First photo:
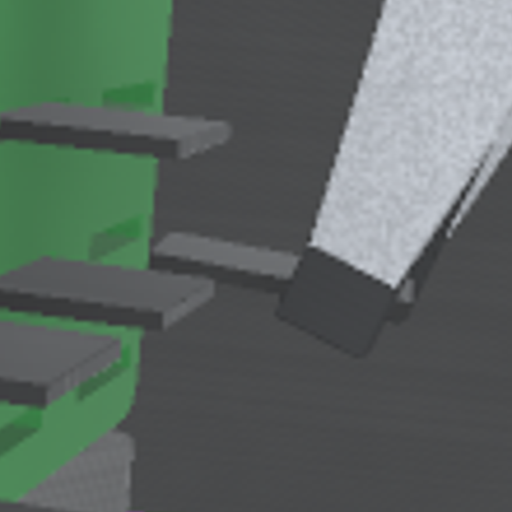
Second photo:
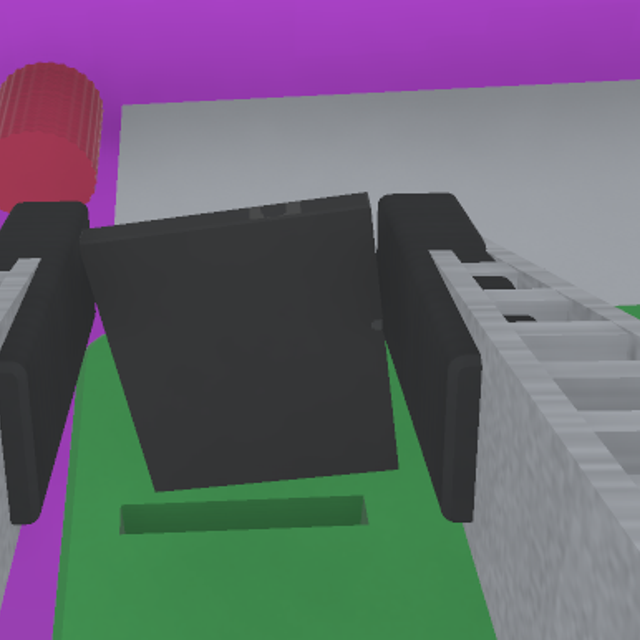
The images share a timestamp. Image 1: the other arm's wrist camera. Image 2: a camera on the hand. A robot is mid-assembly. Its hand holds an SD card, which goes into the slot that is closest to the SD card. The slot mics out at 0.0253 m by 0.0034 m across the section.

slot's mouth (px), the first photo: (117,237)
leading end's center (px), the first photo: (158,249)
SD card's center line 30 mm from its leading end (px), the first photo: (394,294)
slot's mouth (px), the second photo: (242,514)
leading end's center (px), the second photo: (274,473)
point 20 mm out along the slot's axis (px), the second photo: (239,388)
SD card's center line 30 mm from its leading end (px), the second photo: (225,236)
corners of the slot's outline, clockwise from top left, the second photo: (120,504), (363,495), (369,524), (119,534)
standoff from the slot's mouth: 6.4 mm
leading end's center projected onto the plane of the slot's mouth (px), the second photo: (274,511)
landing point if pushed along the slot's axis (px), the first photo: (109,242)

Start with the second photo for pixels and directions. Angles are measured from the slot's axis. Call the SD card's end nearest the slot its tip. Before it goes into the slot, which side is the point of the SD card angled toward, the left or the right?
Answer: It's angled toward the right.

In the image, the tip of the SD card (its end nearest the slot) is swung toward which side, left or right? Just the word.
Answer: right

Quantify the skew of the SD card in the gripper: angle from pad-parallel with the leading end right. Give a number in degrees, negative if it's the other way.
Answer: 8

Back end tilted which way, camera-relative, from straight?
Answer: Away from the camera.

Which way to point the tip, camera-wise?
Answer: Away from the camera.

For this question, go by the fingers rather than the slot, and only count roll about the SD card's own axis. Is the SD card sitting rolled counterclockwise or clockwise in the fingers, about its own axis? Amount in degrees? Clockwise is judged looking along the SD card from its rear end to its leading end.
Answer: 0 degrees

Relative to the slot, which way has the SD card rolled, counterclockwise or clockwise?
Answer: clockwise

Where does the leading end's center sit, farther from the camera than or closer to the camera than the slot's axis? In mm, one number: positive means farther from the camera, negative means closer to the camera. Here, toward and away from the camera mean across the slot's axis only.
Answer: 0.5

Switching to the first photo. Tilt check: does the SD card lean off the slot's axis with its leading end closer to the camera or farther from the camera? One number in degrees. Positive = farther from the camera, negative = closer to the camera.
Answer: -8

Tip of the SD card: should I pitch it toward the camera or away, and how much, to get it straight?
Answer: Away, 8°
